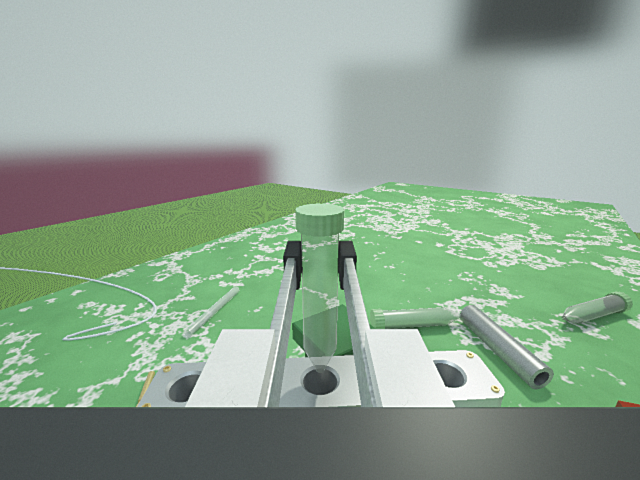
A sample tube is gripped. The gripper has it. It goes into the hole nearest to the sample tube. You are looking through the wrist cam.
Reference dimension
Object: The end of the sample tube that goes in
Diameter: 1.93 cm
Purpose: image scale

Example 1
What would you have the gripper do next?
It's lined up and straight, so slide it straight in.
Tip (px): (320, 369)
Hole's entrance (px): (320, 379)
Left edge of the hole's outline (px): (303, 379)
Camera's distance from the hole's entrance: 20.5 cm
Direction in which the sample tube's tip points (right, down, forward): [0.00, 0.94, 0.34]
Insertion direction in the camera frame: [0.00, 0.94, 0.34]
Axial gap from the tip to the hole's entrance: 7 mm
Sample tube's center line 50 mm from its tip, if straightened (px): (320, 296)
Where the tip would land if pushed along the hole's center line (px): (320, 378)
